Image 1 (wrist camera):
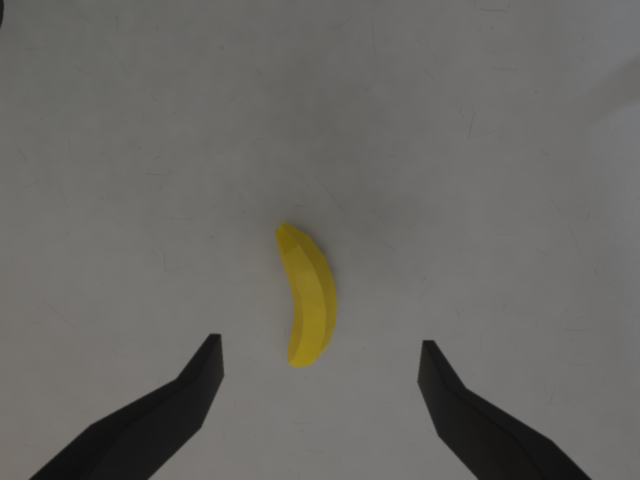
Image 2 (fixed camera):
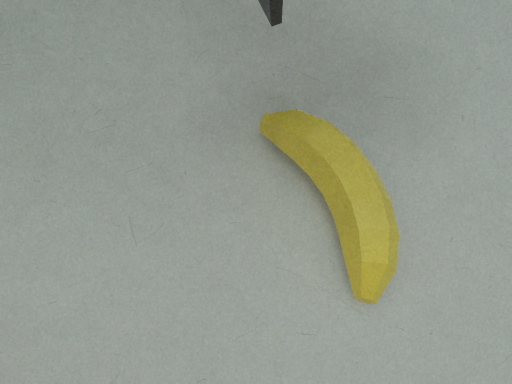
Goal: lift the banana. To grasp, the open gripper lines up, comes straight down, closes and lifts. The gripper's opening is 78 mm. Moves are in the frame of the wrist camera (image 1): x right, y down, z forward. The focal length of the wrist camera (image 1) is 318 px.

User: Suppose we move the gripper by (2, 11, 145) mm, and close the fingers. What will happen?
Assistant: It's held firmly, and lifts cleanly.
